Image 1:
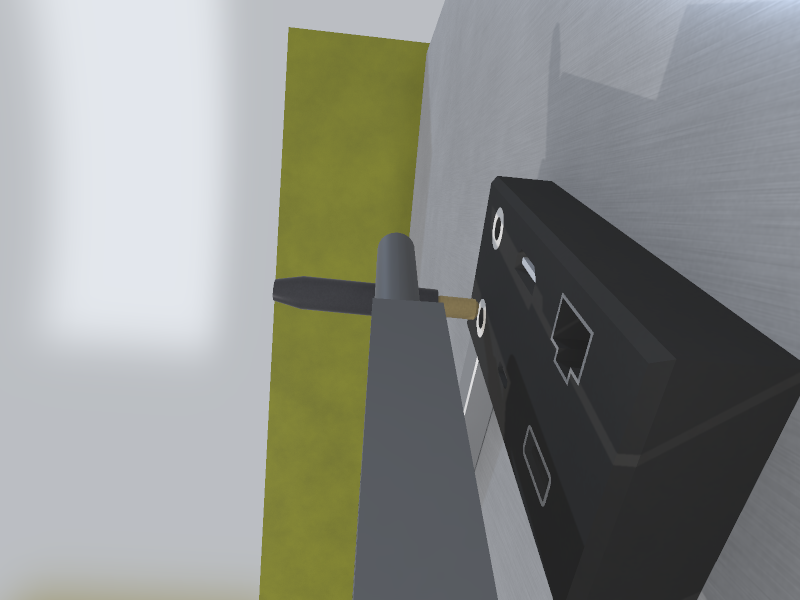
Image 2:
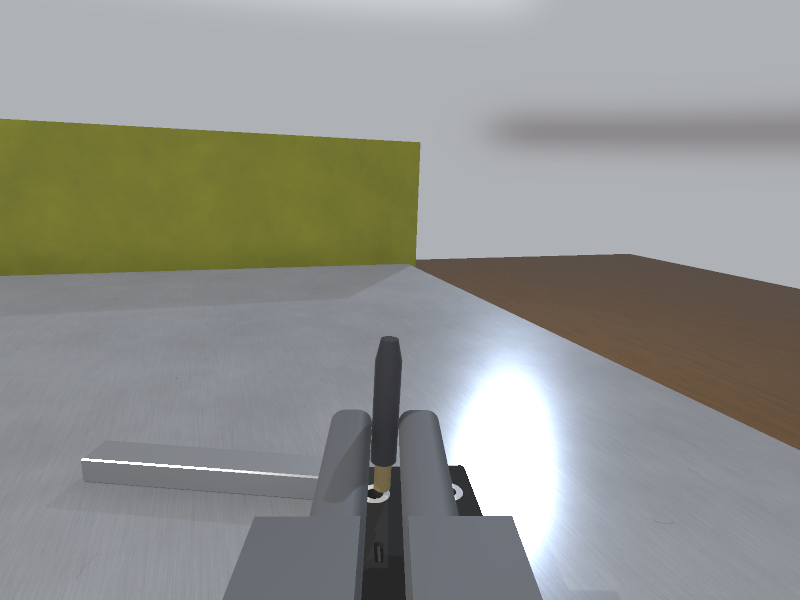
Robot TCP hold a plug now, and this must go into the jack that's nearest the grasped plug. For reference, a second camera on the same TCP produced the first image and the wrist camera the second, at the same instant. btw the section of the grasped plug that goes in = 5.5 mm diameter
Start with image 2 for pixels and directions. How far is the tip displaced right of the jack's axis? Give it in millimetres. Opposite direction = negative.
2.3

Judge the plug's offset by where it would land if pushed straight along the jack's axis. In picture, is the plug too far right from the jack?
Yes

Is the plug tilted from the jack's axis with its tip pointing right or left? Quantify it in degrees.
Left, 1°

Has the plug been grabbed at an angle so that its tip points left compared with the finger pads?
Yes
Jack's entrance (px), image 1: (481, 318)
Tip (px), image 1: (476, 309)
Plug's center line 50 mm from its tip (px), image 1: (284, 290)
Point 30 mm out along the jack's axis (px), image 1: (367, 309)
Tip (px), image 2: (381, 489)
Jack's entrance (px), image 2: (374, 493)
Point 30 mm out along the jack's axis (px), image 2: (376, 410)
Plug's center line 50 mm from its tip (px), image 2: (389, 346)
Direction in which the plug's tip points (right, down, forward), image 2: [-0.06, 0.97, 0.24]
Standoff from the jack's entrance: 1.5 mm
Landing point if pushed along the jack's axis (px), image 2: (381, 493)
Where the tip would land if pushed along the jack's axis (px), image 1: (482, 310)

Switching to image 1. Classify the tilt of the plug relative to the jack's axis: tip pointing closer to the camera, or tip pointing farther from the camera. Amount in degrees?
Farther, 1°
